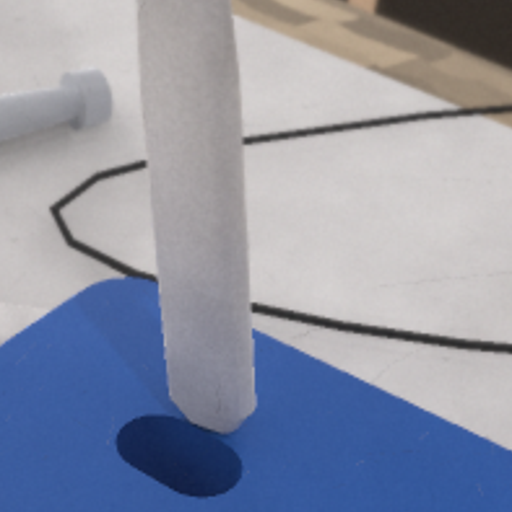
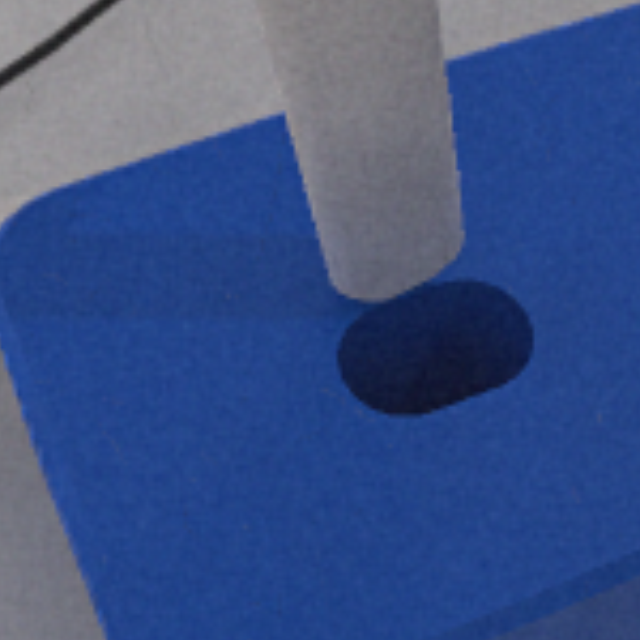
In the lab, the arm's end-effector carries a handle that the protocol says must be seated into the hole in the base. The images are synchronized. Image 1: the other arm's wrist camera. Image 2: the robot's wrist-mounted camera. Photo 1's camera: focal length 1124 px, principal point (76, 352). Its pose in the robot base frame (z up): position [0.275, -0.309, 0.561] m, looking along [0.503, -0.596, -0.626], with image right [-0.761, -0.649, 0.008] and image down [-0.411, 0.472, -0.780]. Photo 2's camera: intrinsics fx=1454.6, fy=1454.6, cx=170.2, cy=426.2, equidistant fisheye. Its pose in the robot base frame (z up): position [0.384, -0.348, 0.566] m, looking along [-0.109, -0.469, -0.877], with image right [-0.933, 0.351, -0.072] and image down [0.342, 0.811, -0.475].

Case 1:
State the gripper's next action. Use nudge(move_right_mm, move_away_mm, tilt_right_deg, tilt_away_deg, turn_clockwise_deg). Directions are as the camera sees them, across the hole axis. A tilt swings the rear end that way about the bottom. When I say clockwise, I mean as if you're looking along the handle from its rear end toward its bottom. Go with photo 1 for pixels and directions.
nudge(-4.7, -7.4, 8, -5, 1)
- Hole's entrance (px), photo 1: (178, 454)
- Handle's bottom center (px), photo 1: (213, 420)
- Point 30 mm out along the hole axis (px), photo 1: (193, 291)
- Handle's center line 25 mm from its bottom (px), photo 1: (202, 278)
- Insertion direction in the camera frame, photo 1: [-0.01, 0.78, 0.63]
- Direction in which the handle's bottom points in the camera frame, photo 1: [0.12, 0.84, 0.53]
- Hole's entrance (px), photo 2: (436, 346)
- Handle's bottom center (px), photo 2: (400, 273)
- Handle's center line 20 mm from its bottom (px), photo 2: (379, 161)
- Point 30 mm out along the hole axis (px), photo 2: (466, 153)
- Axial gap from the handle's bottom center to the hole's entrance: 0.9 mm
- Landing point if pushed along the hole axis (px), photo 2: (399, 277)
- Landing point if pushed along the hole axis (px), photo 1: (212, 424)
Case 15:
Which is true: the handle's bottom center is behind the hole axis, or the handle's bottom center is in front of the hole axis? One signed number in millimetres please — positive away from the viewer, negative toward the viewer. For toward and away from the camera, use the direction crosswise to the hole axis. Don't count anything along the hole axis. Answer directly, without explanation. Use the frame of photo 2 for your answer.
7.5
